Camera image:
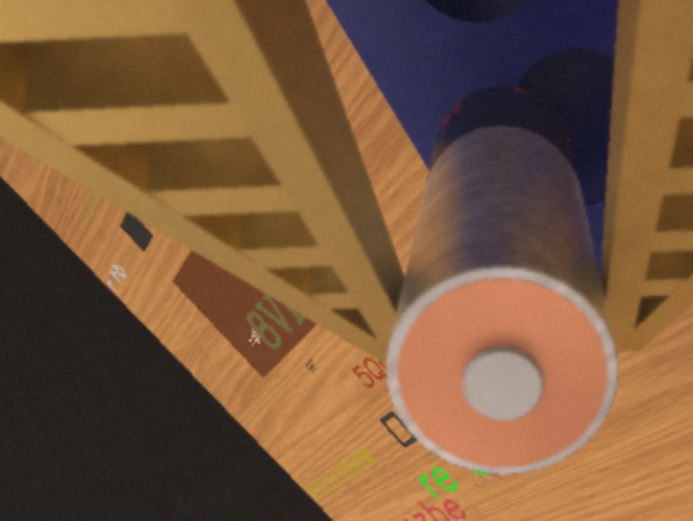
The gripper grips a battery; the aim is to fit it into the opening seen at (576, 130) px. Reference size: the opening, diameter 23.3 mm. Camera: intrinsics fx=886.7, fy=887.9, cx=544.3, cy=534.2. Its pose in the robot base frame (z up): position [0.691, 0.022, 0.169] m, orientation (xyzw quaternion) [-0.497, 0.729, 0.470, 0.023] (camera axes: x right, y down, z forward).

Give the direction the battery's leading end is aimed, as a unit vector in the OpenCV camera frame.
[-0.04, -0.61, 0.79]
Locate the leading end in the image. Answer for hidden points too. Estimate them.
(503, 160)
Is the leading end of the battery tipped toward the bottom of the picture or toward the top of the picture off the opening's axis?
Up
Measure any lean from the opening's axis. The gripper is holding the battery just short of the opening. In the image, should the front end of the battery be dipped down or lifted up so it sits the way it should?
down
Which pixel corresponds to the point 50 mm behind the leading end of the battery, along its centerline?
(503, 291)
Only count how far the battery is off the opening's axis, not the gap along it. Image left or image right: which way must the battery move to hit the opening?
Image right
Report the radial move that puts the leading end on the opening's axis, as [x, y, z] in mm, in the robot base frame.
[-3.1, -9.4, -6.7]
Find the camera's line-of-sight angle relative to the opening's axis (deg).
6.0°
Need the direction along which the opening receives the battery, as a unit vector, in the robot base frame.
[0.00, 0.58, -0.81]
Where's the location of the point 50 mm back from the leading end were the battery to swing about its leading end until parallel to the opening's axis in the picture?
(484, 227)
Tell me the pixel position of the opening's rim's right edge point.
(649, 130)
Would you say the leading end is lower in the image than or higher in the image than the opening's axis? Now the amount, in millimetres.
Lower, 3 mm
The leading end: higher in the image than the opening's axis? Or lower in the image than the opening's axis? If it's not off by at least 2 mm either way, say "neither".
Lower
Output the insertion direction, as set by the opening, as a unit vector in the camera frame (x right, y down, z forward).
[0.00, -0.50, 0.86]
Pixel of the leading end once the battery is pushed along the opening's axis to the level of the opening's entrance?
(506, 151)
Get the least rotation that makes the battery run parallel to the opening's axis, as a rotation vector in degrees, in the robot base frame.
[2, 6, 4]
